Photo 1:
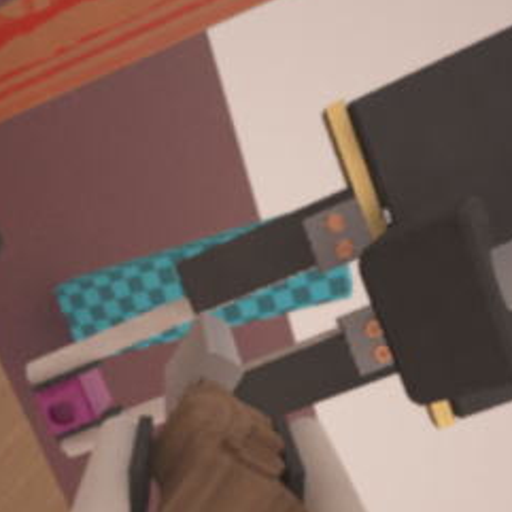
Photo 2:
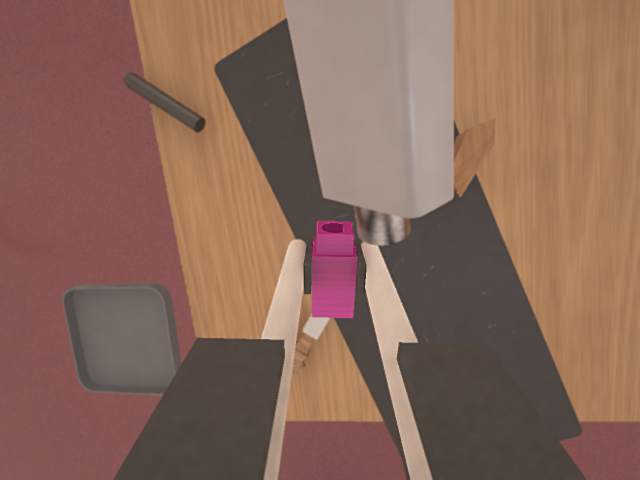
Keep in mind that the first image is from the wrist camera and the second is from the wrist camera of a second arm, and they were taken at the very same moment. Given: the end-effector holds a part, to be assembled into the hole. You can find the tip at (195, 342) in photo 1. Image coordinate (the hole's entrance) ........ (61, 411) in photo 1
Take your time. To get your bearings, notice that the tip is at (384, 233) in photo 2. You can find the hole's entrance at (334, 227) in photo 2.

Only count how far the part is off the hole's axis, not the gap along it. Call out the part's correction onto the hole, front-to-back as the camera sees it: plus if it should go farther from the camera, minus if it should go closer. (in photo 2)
+50.6 mm
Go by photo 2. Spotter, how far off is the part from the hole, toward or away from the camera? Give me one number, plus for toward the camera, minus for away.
+50.6 mm
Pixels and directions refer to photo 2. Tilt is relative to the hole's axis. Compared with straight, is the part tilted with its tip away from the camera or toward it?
It's tilted with its tip away from the camera.
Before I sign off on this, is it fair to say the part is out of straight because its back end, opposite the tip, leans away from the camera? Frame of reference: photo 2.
No
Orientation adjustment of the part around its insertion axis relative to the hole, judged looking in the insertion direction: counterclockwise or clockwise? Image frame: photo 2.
clockwise
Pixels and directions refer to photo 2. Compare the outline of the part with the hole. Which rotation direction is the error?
Counterclockwise
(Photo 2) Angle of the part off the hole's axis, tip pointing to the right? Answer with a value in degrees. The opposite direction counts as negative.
12
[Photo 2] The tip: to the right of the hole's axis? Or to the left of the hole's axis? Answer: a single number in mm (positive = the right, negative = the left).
11.4
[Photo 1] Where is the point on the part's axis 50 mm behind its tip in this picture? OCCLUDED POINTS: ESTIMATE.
(206, 419)
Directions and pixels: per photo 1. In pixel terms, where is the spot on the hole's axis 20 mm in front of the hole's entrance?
(44, 428)
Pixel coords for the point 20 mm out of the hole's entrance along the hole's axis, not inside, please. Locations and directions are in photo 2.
(336, 171)
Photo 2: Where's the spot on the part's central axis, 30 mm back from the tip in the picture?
(360, 22)
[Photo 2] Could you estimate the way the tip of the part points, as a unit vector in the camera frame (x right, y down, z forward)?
[0.20, 0.88, 0.43]
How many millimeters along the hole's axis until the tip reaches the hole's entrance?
20.3 mm
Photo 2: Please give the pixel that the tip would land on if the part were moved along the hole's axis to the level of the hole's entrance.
(373, 326)
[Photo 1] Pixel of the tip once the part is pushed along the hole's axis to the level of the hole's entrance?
(198, 333)
